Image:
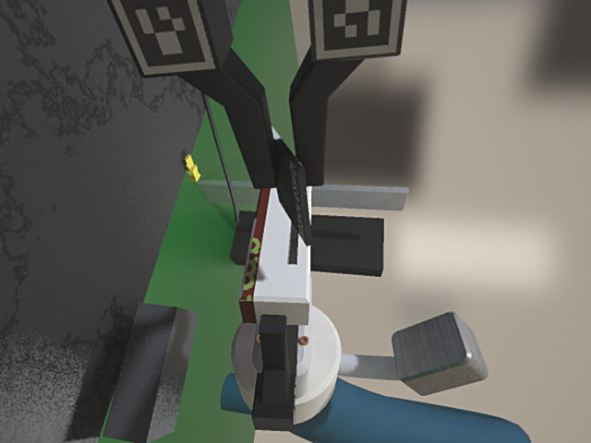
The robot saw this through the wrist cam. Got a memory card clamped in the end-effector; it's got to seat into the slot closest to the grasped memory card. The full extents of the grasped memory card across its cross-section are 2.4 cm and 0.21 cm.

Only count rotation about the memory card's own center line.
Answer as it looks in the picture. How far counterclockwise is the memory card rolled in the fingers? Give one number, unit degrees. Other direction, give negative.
26

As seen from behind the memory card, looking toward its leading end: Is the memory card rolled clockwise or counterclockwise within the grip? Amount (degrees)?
Counterclockwise, 26°
